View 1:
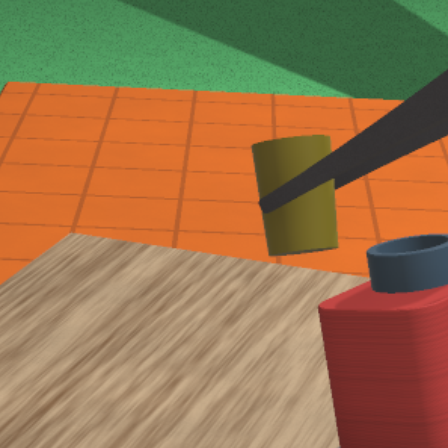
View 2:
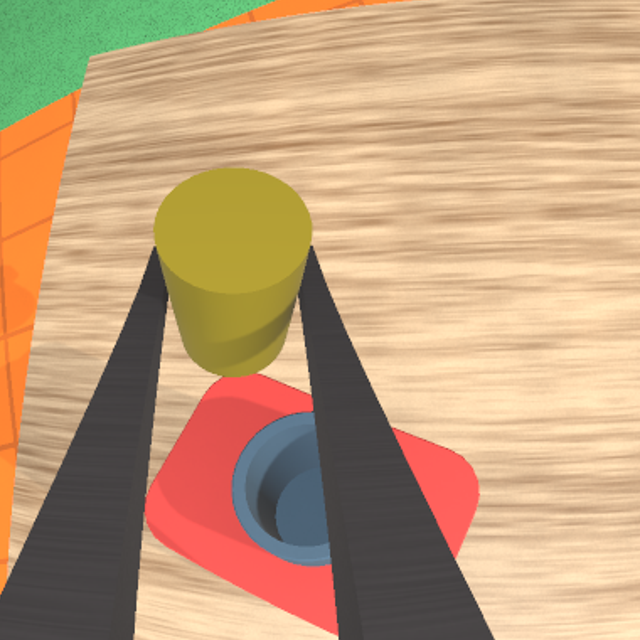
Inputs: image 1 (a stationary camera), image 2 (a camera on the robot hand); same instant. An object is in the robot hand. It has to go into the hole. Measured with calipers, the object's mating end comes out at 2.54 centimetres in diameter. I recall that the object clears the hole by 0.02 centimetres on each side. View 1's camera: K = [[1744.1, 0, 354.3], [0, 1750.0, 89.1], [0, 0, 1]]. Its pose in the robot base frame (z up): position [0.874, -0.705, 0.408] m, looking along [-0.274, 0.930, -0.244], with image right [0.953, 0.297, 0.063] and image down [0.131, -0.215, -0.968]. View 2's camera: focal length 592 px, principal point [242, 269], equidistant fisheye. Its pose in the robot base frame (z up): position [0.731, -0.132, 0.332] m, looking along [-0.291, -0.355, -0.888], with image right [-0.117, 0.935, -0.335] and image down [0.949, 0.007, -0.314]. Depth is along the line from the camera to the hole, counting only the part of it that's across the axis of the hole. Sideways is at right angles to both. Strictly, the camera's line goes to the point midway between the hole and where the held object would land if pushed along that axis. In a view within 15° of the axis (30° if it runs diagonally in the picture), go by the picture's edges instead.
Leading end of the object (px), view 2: [233, 328]
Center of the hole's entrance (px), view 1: [411, 244]
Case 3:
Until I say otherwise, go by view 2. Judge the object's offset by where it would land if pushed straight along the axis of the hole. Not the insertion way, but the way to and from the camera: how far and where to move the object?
38 mm closer to the camera
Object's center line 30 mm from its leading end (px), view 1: [293, 162]
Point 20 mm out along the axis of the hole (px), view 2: [294, 459]
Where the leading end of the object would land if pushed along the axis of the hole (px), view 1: [306, 266]
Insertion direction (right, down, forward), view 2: [0.22, 0.54, 0.81]
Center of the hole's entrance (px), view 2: [307, 484]
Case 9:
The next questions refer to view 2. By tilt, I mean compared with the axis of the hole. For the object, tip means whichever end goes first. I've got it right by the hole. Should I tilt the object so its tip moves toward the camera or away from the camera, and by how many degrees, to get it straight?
Tip toward the camera, 6°
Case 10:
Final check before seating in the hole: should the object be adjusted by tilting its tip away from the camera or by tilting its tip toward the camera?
It should be adjusted by tilting its tip 6° toward the camera.
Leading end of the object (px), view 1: [303, 251]
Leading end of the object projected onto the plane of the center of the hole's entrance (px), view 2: [238, 338]
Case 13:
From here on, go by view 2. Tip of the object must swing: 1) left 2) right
2
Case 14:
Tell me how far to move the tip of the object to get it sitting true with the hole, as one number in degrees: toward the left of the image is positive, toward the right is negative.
-12°
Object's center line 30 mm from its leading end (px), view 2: [233, 250]
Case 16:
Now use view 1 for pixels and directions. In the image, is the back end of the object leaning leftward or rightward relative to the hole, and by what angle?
Rightward, 2°
